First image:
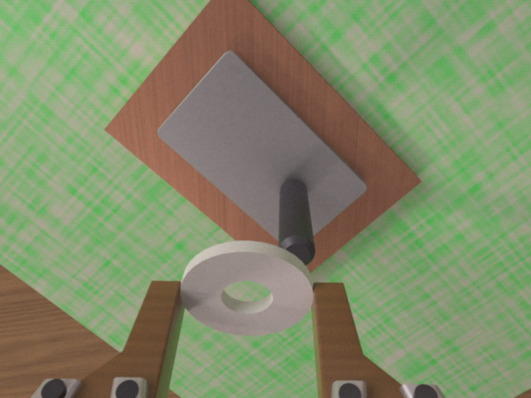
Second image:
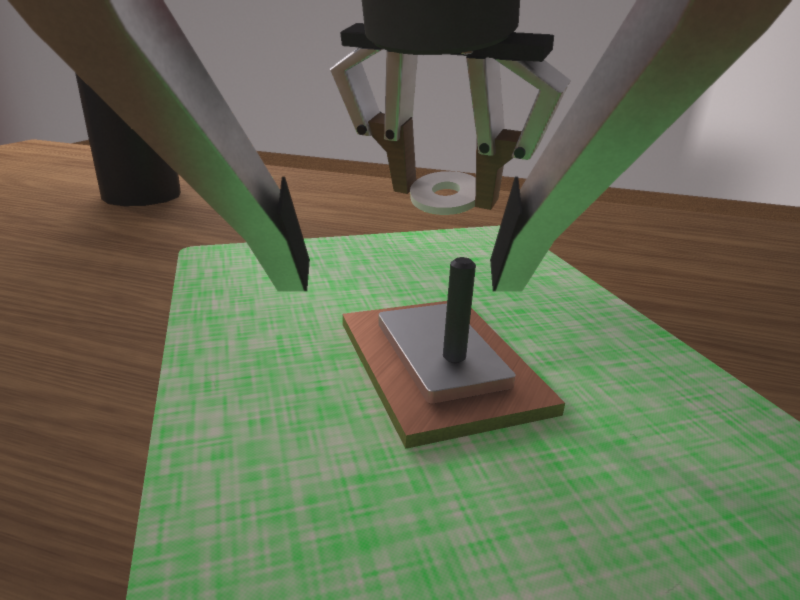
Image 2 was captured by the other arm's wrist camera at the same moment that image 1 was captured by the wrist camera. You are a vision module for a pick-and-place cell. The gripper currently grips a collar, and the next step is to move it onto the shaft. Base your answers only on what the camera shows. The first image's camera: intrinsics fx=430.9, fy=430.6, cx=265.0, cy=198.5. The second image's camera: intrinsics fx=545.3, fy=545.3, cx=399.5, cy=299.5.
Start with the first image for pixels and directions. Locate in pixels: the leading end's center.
[247, 285]
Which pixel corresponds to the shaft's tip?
[296, 254]
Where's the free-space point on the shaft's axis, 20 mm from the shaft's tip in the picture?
[298, 290]
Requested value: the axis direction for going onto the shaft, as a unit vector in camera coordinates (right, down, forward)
[0.04, -0.40, 0.92]
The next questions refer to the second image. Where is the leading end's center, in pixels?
[446, 195]
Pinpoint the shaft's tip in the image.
[463, 260]
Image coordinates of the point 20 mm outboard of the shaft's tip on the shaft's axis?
[467, 221]
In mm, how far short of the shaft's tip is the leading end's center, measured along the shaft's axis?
28 mm
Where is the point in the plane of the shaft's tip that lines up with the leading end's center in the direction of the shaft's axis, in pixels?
[442, 250]
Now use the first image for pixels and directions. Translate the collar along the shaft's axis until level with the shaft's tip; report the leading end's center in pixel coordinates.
[254, 235]
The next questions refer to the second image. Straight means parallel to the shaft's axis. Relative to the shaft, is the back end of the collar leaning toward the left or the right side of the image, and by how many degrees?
Toward the left side, 4.5 degrees
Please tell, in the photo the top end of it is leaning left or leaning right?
left
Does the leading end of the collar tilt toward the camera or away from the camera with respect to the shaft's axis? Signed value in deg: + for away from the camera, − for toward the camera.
15.1
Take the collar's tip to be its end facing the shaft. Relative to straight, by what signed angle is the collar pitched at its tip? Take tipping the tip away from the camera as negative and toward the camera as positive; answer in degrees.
-15.1°
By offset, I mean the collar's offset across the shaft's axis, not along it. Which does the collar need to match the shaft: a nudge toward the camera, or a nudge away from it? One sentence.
It needs a nudge toward the camera.
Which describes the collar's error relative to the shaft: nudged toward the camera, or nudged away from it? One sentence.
It's nudged away from the camera.
